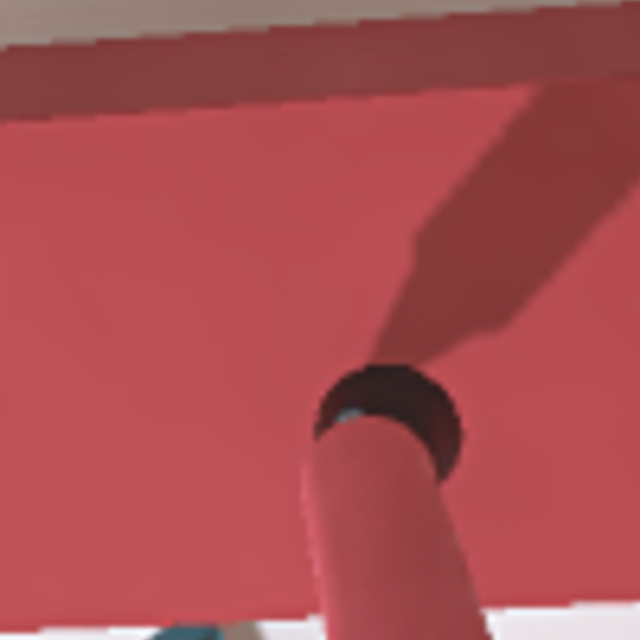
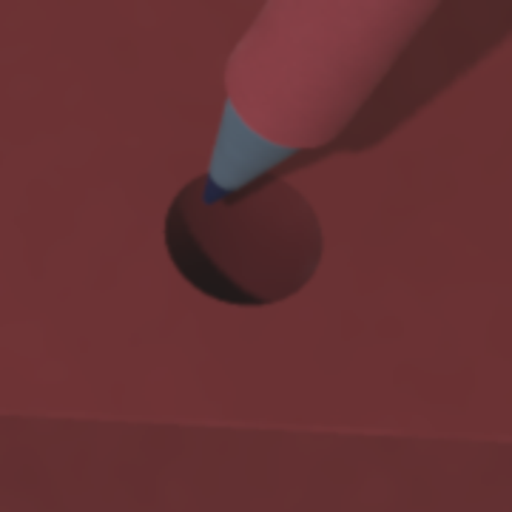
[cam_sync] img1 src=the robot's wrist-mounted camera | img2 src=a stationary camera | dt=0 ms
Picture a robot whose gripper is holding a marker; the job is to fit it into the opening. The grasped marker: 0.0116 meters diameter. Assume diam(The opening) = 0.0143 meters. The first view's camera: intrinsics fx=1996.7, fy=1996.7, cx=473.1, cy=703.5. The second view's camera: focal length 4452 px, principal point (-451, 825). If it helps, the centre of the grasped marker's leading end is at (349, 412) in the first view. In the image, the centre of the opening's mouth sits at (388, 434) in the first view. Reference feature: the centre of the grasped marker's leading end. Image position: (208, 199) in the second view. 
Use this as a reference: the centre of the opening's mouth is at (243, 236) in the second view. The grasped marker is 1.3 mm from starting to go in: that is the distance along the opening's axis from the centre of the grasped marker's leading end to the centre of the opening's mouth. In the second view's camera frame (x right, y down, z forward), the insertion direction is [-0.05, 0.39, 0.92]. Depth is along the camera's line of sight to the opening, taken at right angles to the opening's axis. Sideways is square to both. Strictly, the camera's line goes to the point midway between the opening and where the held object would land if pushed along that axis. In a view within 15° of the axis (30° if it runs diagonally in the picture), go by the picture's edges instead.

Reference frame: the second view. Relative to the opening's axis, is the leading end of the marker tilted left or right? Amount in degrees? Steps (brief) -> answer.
Leading end at (208, 199)
30 mm back along its center line: (340, 18)
If it were straight, that would be at (274, 12)
The difference has a component of 64.2 px right
At about 12.09 px/mm, that's 64.2 / 12.09 = 5.3 mm
Its back end leans asin(5.3 / 30) = 10° that way, so its leading end points left
Final answer: Left, 10°
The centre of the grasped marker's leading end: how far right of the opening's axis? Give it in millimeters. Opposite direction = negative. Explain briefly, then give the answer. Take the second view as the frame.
Leading end at (208, 199), opening at (243, 236)
Gap along the axis ≈ 1.3 mm
Pushed straight in, it lands at (206, 206)
Its miss has a component of 45.4 px left
Scale that way ≈ 11.24 px/mm
Offset = 45.4 / 11.24 = 4.0 mm
Final answer: -4.0
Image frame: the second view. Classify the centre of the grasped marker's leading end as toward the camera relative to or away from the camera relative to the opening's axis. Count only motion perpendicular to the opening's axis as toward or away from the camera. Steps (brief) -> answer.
The second view: leading end at (208, 199), opening at (243, 236)
The first view: leading end at (349, 412), opening at (388, 434)
Let g be the gap along the axis, d the offset away from the second view's camera, and s the offset to the right in the second view
s ≈ -4.0 mm
In the second view it looks 2.1 mm out along the axis: 0.54 g + 0.84 d + 0.01 s = 2.1
In the first view it looks -1.1 mm out along the axis: 0.35 g - 0.94 d - 0.02 s = -1.1
Solving: g = 1.3 mm, d = 1.7 mm
Final answer: Away
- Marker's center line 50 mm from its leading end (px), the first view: (405, 630)
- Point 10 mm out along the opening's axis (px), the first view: (378, 472)
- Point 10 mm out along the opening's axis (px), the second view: (265, 177)
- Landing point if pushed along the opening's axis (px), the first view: (351, 408)
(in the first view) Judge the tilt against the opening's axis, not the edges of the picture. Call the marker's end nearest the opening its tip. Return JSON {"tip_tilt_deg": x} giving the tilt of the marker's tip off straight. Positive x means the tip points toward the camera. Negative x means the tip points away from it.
{"tip_tilt_deg": -4}
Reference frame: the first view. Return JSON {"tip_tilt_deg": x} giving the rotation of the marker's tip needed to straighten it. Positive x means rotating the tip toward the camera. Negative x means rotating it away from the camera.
{"tip_tilt_deg": 4}
